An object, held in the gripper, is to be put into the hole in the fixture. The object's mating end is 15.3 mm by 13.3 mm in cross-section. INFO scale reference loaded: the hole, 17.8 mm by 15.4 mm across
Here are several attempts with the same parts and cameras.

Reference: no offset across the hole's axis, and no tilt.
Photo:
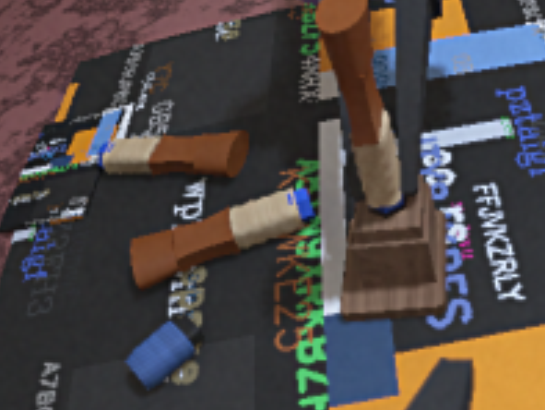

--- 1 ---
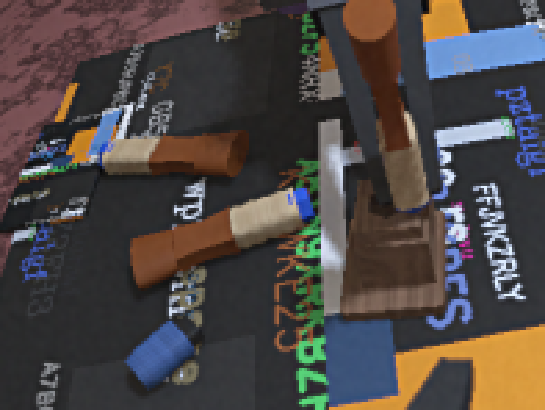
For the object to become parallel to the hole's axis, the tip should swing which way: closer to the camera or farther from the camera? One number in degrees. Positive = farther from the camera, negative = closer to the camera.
-2.5
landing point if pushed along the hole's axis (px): (412, 201)

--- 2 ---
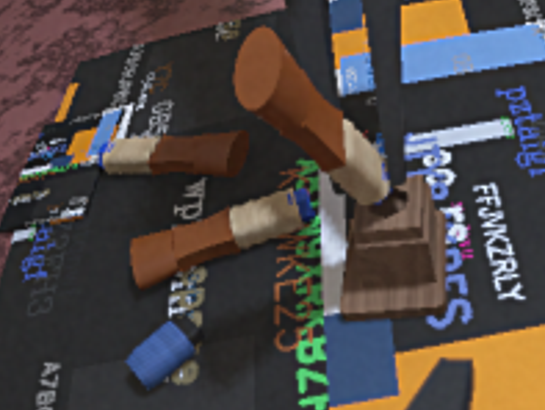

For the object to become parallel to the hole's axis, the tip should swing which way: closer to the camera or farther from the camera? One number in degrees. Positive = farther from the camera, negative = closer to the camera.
-15.9
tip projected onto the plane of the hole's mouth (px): (381, 200)

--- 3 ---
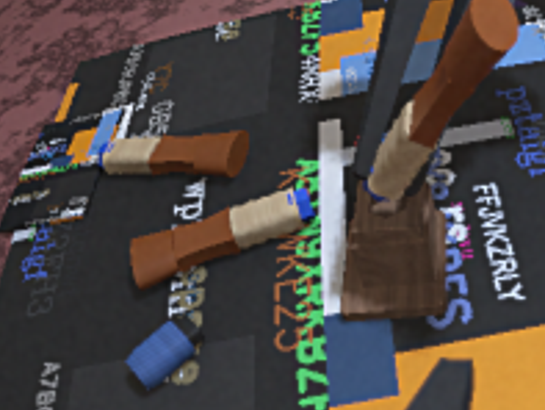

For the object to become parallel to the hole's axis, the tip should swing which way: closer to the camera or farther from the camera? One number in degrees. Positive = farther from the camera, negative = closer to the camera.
-14.3
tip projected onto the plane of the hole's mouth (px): (387, 213)

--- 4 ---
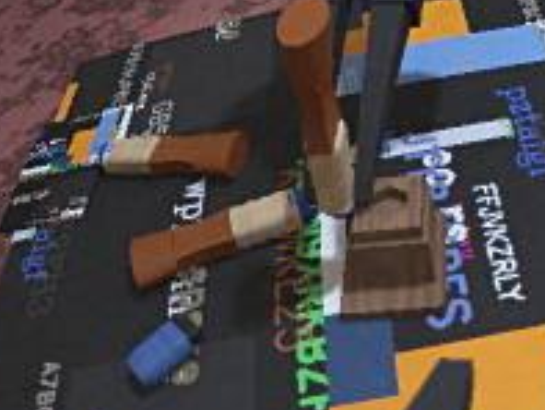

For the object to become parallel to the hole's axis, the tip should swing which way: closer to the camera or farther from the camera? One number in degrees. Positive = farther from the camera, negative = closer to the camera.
-2.6
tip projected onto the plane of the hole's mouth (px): (339, 207)

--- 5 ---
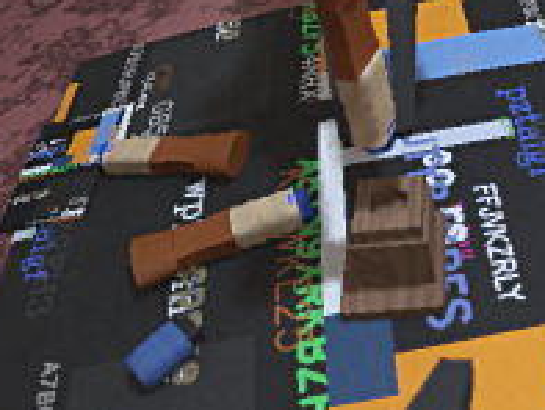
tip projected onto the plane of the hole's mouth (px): (389, 185)

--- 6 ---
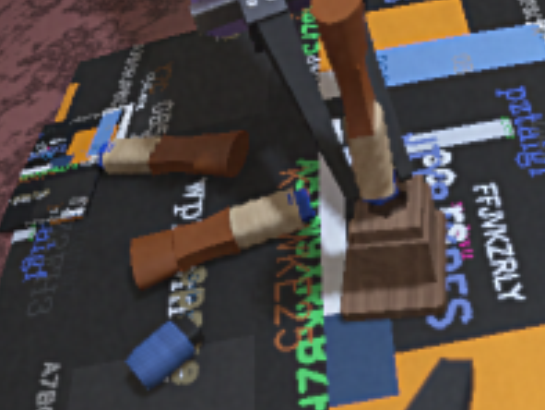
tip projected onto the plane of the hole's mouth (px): (381, 198)

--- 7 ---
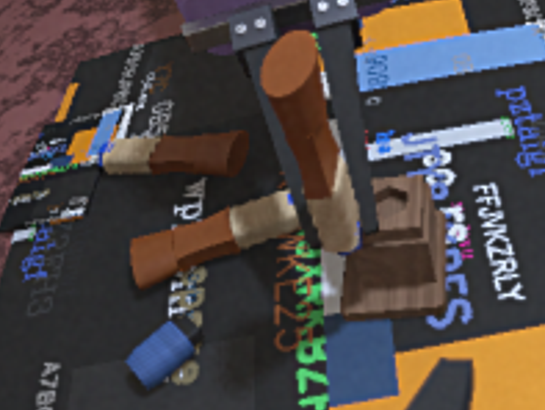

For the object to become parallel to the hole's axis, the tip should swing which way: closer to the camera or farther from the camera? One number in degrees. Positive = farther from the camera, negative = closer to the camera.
-5.2
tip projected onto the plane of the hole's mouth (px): (345, 242)
